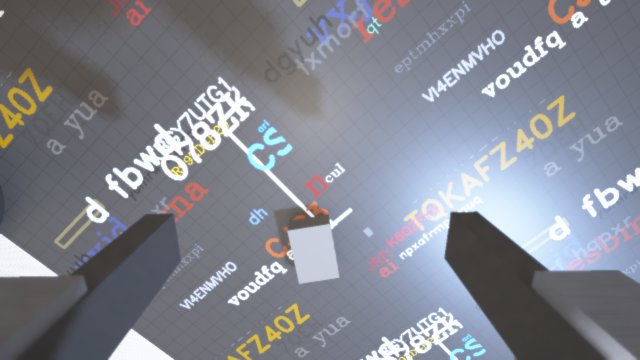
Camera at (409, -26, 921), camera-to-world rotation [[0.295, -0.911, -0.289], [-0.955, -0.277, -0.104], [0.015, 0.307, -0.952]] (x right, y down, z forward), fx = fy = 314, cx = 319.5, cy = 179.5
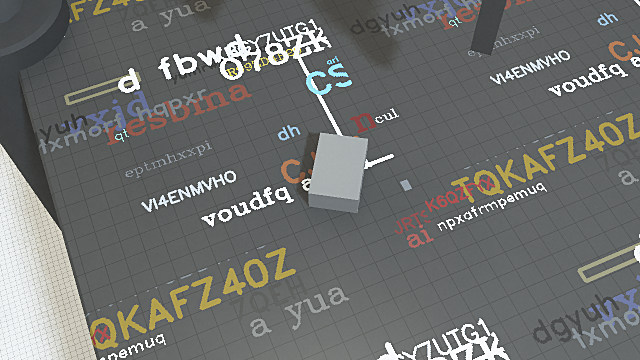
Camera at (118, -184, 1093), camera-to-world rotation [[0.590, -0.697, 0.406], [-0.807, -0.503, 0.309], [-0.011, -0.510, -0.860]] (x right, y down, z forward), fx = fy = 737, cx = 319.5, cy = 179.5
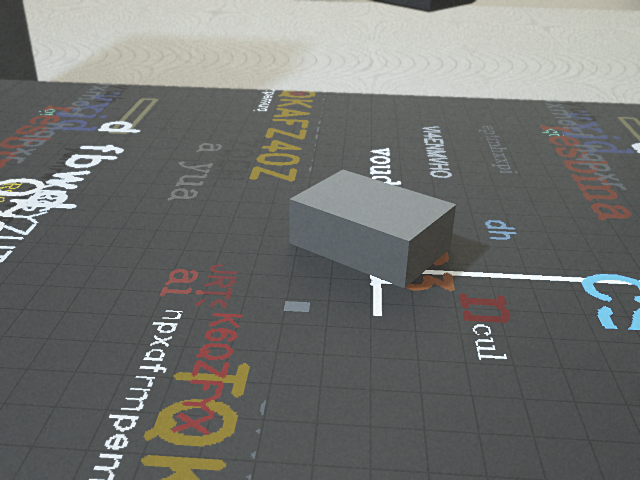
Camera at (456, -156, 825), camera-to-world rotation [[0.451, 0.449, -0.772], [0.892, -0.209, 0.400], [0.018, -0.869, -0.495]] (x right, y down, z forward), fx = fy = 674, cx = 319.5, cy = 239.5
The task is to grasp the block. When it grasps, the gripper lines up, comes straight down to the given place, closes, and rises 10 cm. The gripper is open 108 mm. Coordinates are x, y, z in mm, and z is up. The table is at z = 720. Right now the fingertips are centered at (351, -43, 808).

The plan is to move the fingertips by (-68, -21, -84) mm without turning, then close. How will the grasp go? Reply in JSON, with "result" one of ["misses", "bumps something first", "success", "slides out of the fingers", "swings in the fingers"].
{"result": "success"}
